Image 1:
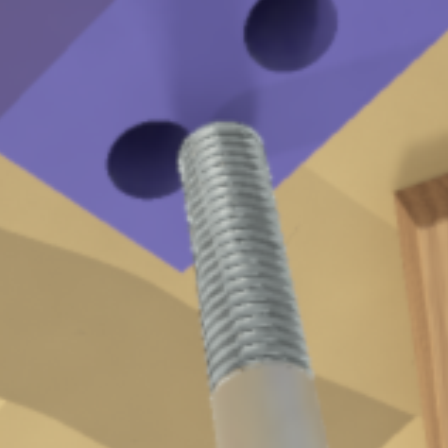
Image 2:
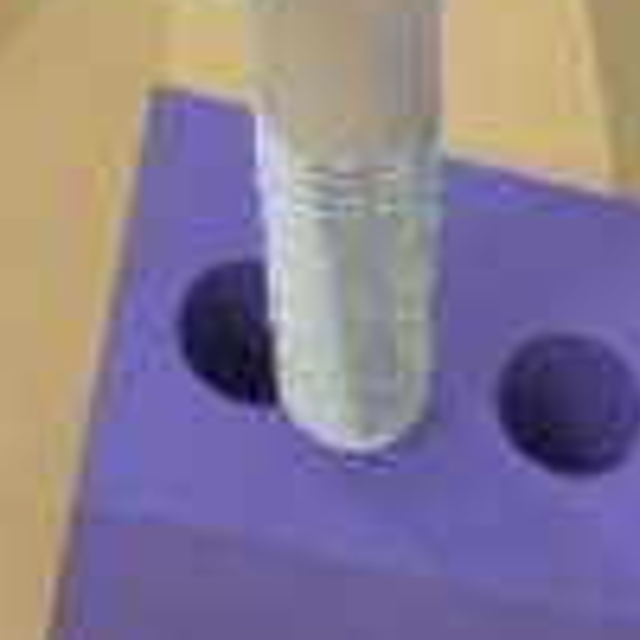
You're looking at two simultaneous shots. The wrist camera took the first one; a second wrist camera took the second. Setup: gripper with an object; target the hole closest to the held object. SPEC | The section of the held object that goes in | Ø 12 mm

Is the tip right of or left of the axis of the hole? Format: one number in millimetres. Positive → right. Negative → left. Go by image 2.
+9
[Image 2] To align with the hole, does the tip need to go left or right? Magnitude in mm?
9 mm left
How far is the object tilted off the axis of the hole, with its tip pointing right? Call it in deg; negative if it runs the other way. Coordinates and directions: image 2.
+11
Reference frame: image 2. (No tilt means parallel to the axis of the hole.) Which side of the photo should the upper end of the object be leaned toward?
The right.
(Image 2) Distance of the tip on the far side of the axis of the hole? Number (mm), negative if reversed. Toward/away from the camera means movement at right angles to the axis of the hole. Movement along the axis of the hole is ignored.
-3
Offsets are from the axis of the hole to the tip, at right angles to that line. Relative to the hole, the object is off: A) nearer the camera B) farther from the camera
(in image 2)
A
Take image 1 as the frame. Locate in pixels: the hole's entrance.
[153, 160]
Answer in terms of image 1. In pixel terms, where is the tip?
[221, 152]
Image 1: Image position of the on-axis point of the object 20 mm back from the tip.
[240, 260]
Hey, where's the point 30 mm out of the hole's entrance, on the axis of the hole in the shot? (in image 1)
[203, 300]
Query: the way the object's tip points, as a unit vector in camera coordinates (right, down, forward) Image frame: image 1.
[-0.15, -0.72, 0.67]
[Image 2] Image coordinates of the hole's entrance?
[257, 332]
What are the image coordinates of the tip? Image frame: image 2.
[354, 385]
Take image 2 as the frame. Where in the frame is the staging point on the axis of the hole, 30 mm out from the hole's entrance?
[323, 121]
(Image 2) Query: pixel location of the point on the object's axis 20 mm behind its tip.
[351, 251]
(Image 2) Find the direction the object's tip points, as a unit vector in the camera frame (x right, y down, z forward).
[-0.03, 0.28, 0.96]
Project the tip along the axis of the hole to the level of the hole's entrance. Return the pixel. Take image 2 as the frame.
[346, 404]
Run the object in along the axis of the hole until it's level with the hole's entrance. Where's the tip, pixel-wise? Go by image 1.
[216, 139]
